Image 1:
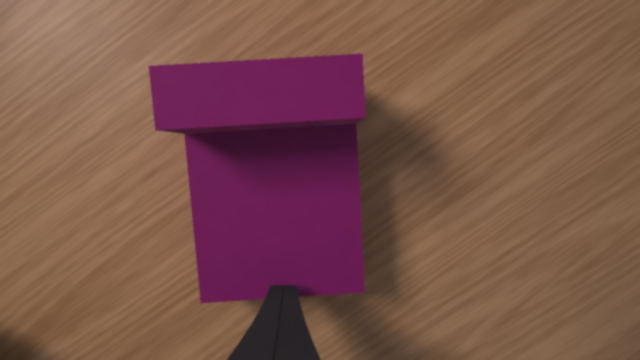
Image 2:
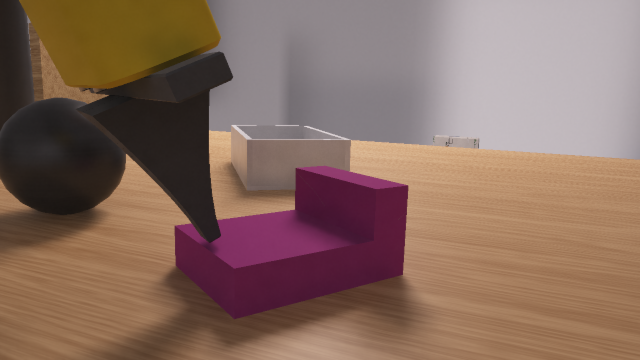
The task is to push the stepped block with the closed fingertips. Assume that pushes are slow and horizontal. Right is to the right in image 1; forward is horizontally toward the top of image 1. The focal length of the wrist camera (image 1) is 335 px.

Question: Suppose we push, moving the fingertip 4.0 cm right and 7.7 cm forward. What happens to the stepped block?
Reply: It slides along with almost no turn.

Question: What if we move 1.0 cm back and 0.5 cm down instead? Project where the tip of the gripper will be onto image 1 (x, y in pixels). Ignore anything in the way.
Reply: [285, 310]

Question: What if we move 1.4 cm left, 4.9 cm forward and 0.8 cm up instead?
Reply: [231, 137]
